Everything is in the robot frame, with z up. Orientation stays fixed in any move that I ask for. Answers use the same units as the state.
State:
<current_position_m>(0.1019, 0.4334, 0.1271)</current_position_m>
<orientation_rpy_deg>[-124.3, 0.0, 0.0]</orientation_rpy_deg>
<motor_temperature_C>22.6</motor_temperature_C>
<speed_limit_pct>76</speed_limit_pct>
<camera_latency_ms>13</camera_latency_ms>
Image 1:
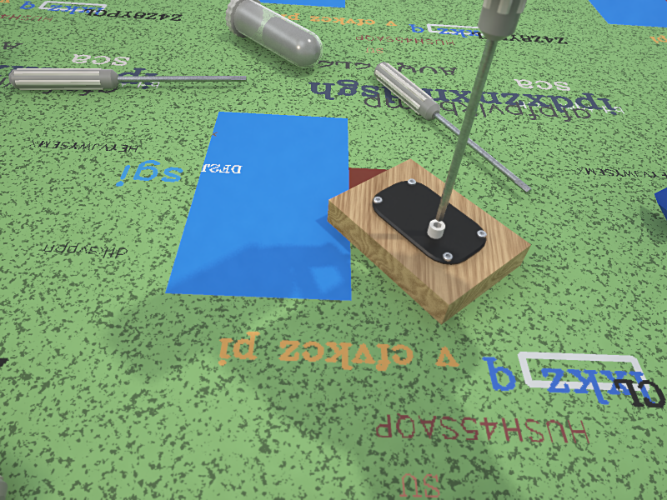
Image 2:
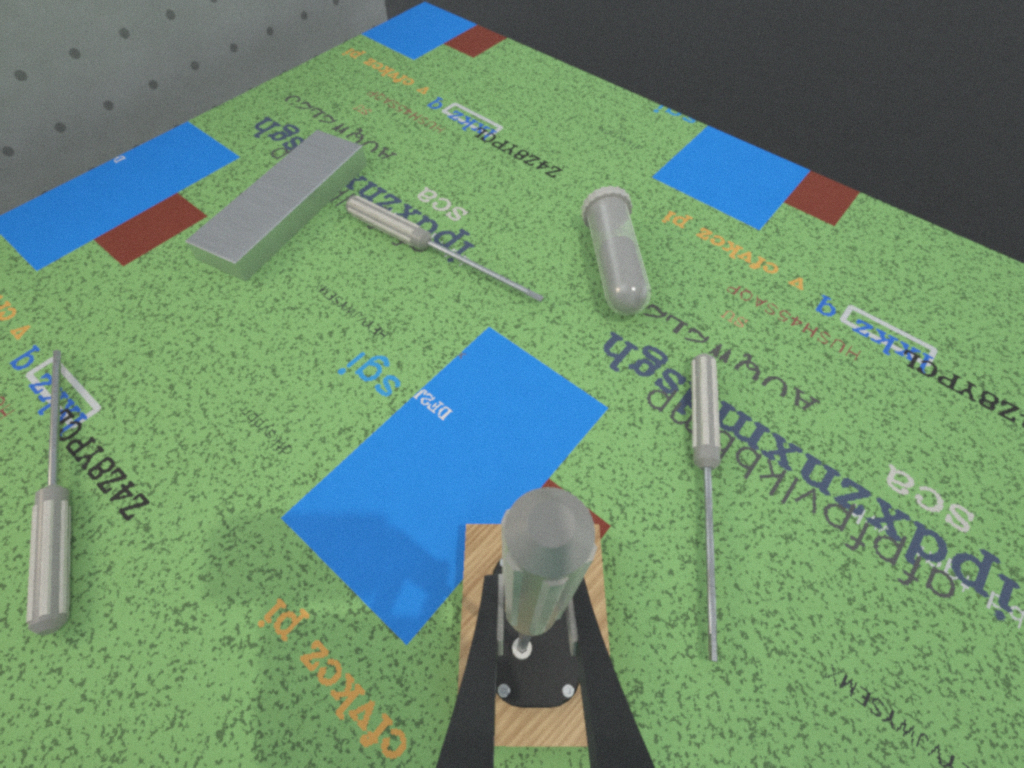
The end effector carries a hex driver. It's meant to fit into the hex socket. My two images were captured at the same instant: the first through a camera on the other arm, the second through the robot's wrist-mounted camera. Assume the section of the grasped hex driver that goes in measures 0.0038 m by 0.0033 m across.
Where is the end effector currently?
(0.1019, 0.4334, 0.1271)
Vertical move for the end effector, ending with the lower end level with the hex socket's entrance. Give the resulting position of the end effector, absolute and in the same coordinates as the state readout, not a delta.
(0.1019, 0.4334, 0.1234)
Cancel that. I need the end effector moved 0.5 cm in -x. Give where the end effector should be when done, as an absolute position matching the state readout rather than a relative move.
(0.0969, 0.4334, 0.1271)
